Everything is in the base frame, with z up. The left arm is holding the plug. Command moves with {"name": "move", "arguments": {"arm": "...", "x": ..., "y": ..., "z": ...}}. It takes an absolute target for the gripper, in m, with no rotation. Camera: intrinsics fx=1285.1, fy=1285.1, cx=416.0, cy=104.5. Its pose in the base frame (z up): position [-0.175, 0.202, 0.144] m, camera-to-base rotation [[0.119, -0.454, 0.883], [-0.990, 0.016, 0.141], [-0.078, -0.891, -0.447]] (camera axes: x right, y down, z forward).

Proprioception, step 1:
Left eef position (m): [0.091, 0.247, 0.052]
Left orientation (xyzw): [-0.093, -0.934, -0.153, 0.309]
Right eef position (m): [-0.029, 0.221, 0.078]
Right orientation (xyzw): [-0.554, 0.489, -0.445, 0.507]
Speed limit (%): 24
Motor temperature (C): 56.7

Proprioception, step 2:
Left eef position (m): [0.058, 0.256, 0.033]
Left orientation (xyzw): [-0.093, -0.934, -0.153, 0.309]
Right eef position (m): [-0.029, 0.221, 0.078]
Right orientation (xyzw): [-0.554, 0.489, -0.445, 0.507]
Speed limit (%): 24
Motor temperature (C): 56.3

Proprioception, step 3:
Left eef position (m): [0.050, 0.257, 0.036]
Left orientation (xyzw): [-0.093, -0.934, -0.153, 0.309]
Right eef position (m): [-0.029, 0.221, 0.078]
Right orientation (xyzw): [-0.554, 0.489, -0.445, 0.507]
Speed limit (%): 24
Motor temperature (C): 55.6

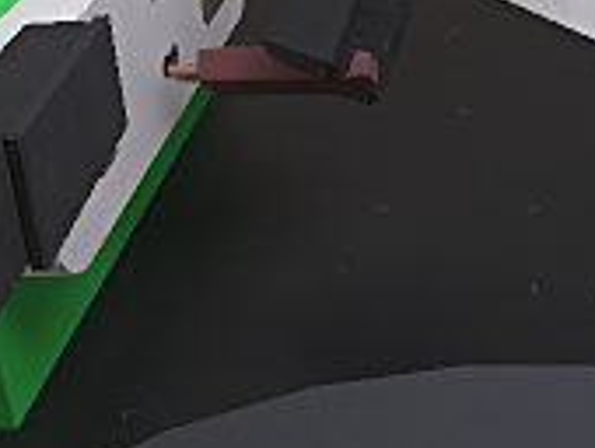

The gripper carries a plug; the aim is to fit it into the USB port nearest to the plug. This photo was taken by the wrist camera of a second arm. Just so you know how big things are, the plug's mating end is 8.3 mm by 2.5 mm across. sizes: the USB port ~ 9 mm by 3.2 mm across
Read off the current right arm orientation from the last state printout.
[-0.554, 0.489, -0.445, 0.507]
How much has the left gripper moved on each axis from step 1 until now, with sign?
[-0.041, 0.010, -0.016]
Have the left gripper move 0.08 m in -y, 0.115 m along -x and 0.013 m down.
{"name": "move", "arguments": {"arm": "left", "x": -0.065, "y": 0.177, "z": 0.023}}
